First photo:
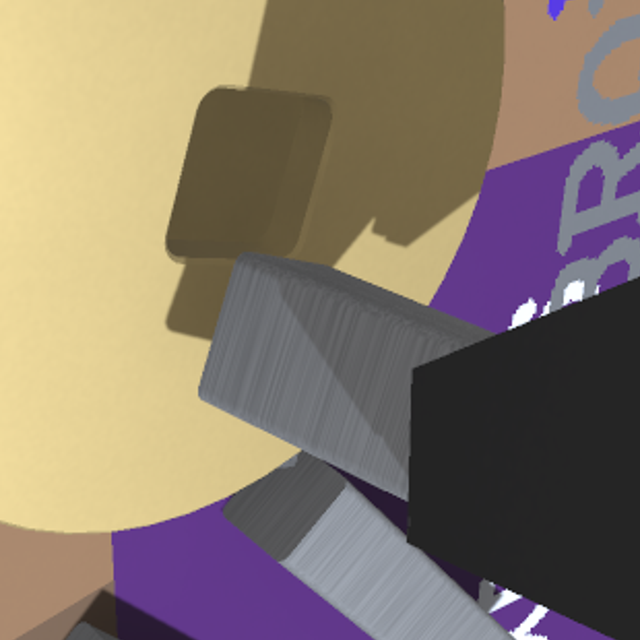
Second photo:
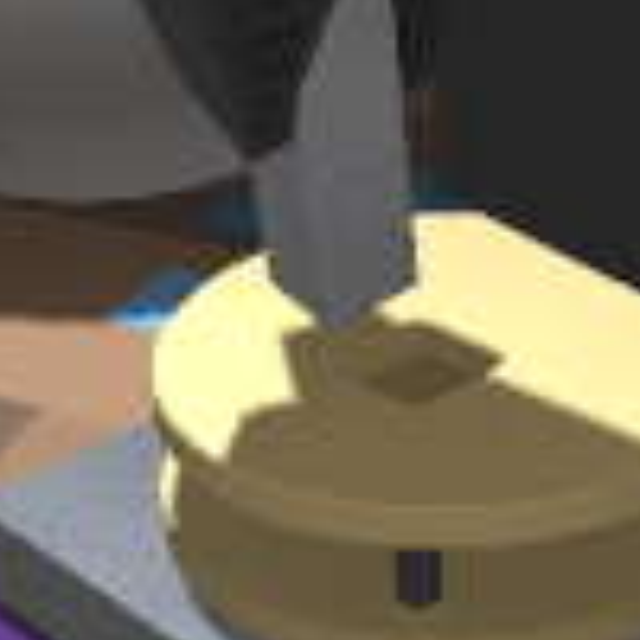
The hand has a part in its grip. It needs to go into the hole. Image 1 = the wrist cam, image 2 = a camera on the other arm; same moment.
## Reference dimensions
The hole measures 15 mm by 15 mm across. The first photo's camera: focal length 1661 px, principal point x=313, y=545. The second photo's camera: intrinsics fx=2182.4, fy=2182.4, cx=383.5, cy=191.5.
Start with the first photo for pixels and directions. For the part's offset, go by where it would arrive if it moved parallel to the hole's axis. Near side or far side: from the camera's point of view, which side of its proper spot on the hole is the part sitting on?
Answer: Far side

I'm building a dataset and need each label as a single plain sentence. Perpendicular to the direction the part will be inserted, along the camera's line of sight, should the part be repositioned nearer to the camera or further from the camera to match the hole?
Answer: It should be repositioned nearer to the camera.

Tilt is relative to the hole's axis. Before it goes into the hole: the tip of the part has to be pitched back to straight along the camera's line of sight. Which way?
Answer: Away from the lens

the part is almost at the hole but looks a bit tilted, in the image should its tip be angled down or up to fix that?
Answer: its tip should be angled up.

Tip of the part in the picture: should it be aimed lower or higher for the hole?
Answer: higher

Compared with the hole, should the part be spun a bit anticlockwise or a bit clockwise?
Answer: anticlockwise

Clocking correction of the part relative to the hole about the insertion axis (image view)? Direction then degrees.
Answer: CCW 8.1 deg

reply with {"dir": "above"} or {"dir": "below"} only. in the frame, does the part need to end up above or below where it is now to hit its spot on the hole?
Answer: {"dir": "above"}

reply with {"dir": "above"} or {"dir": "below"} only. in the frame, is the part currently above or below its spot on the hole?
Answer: {"dir": "below"}
